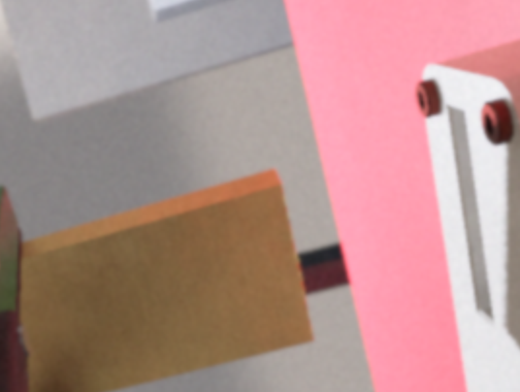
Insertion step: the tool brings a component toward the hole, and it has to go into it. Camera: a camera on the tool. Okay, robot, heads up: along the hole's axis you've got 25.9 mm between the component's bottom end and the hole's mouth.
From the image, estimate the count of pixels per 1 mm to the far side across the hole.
2.1
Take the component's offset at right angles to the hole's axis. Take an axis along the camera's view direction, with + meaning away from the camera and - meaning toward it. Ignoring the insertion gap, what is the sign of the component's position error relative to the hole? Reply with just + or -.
+
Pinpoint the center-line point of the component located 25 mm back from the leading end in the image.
(162, 294)
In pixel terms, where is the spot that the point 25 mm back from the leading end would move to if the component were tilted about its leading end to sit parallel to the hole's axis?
(161, 293)
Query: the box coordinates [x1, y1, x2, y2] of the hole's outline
[447, 107, 493, 325]
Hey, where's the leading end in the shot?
(295, 258)
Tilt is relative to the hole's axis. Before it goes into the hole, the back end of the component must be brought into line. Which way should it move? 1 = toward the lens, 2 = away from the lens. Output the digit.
1
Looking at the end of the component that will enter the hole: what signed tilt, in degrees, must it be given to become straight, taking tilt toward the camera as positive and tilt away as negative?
-2.1°
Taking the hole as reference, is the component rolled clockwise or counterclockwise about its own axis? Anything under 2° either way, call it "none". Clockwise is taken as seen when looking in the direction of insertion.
clockwise
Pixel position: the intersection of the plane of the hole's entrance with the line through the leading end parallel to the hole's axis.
(441, 220)
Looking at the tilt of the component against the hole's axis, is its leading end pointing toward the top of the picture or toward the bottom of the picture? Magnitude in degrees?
0.6° up
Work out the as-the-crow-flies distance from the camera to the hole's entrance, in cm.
15.7 cm
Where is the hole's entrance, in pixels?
(471, 218)
